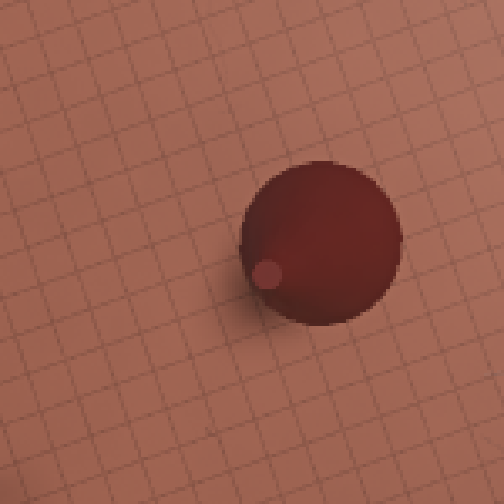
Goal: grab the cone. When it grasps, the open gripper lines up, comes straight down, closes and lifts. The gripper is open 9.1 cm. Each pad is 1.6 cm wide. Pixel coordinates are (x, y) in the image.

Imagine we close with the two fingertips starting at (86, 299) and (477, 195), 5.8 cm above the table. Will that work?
Yes
